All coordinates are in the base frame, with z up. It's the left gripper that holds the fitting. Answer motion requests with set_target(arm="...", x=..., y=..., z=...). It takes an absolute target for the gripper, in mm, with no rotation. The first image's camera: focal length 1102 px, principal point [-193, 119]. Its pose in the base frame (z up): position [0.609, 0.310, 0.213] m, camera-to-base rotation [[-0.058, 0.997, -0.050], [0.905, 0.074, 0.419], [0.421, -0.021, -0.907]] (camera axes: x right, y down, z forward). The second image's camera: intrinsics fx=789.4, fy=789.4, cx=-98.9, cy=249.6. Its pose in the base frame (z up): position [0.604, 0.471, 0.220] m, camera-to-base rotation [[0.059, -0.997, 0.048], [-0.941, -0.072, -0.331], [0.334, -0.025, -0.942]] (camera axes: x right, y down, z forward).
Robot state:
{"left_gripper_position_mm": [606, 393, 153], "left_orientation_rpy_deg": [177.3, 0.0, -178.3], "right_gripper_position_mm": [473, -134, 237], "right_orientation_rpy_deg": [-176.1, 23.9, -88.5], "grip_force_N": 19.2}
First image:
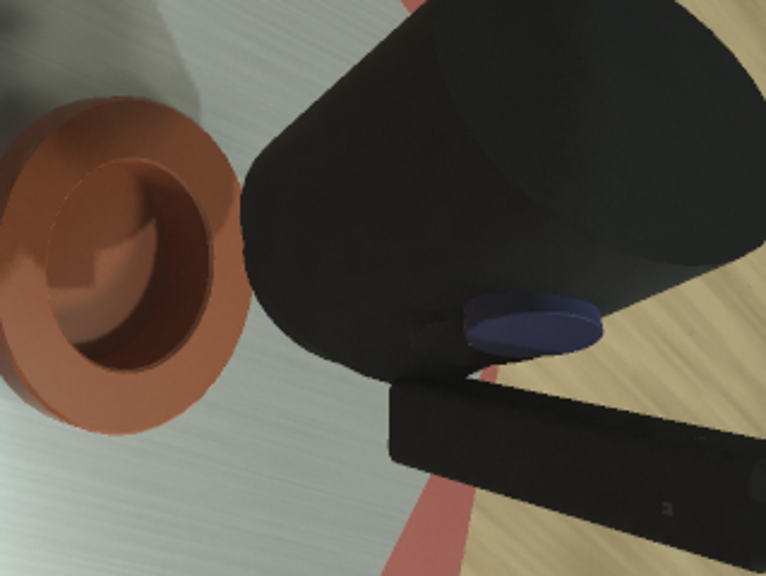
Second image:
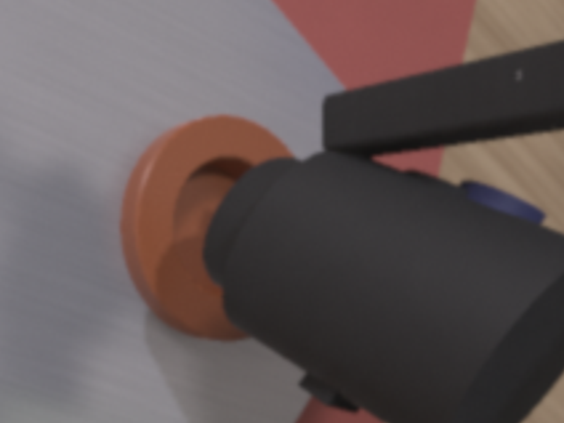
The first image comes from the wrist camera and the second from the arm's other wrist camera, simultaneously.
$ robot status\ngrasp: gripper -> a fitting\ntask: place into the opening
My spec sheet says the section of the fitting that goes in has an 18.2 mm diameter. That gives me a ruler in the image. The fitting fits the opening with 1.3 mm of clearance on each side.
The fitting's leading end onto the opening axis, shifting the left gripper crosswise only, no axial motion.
set_target(arm="left", x=607, y=383, z=153)
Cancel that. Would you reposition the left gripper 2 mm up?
set_target(arm="left", x=606, y=393, z=155)
